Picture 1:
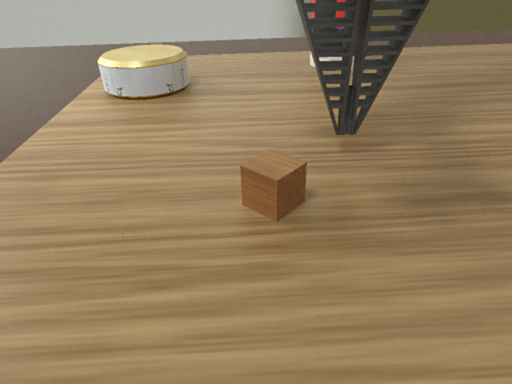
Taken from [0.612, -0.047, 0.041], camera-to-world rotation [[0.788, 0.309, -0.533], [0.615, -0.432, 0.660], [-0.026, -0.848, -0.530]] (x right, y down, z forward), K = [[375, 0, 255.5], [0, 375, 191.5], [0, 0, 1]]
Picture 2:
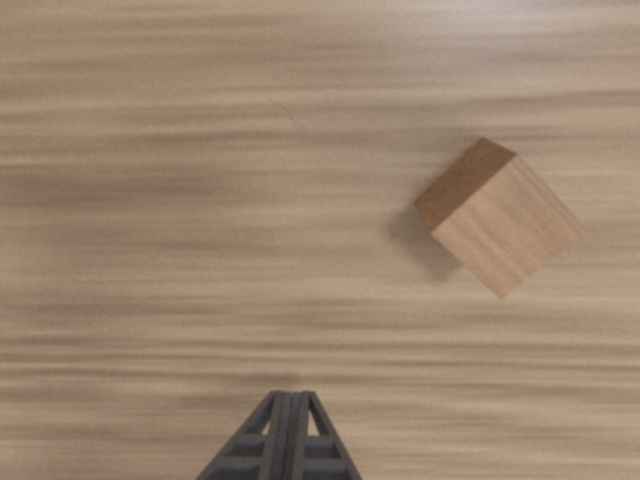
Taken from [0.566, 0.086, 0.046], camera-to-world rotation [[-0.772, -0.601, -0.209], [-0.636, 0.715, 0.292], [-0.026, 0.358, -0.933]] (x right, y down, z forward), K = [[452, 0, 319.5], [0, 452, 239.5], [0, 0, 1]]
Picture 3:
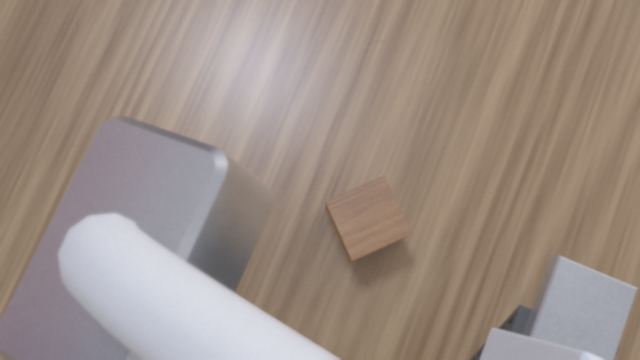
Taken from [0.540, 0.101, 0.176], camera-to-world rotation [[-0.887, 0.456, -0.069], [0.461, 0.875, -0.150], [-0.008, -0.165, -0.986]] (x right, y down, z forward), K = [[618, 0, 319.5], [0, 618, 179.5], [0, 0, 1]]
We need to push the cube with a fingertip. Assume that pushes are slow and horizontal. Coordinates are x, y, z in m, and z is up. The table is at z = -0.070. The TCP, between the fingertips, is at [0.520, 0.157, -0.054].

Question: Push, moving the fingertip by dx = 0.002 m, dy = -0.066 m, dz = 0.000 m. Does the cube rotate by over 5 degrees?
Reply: Yes
